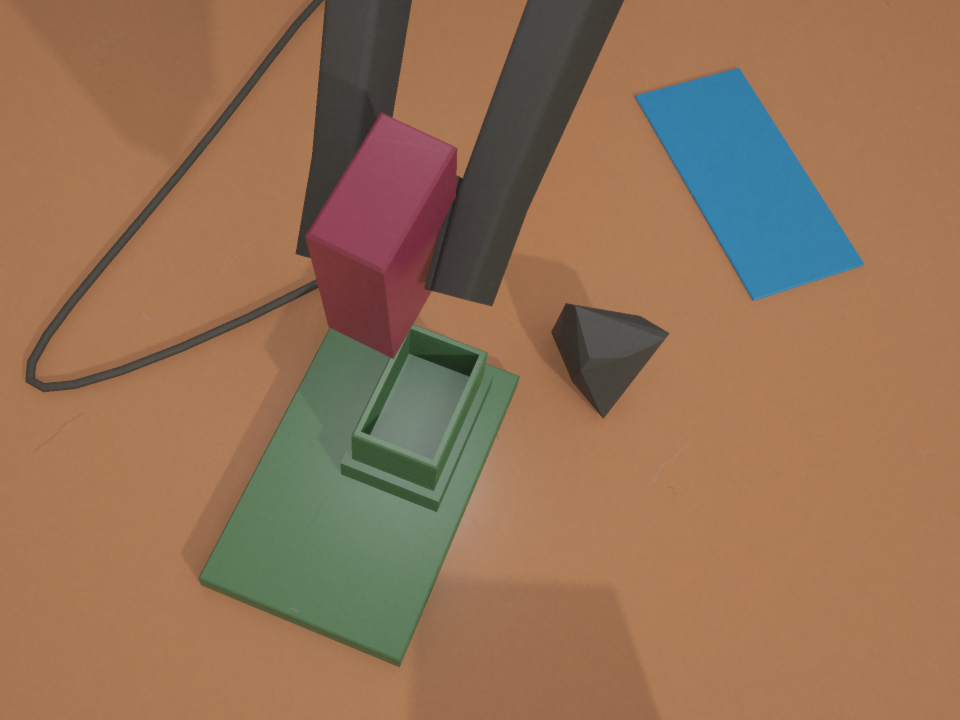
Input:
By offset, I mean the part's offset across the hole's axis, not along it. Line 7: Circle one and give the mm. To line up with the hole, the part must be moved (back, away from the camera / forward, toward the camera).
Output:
Forward, toward the camera, 3.0 mm
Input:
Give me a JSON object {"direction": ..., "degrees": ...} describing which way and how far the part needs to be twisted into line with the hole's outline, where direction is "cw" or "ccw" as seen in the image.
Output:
{"direction": "ccw", "degrees": 5}
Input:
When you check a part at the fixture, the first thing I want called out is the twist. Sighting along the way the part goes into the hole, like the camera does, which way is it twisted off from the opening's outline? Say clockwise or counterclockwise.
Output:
clockwise
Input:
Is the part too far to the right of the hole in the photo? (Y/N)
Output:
N
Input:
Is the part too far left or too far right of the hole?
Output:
left
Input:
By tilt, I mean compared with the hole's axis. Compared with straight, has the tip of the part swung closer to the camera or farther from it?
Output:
farther
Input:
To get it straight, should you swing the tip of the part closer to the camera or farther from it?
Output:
closer
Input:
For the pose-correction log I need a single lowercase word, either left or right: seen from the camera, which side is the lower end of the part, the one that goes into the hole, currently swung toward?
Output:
right
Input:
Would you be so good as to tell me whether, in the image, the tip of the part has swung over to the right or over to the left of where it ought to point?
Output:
It has swung 3° over to the right.
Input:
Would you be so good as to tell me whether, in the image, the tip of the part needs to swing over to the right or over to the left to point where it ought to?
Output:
It needs to swing 3° over to the left.
